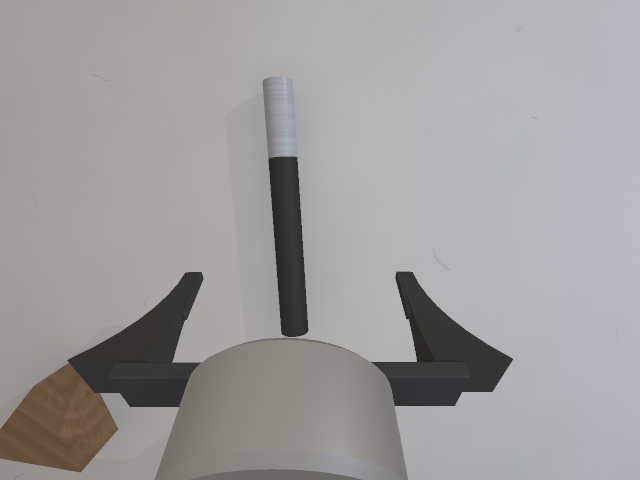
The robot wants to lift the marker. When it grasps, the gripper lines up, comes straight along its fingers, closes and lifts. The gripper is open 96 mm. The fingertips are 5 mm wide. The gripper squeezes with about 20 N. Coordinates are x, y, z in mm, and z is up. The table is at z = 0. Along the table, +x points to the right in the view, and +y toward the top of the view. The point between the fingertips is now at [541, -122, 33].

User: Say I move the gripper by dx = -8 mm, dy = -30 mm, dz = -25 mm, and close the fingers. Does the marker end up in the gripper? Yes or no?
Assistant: Yes

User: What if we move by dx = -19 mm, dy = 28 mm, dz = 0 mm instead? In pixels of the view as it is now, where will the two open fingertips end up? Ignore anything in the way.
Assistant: [160, 218] and [358, 218]
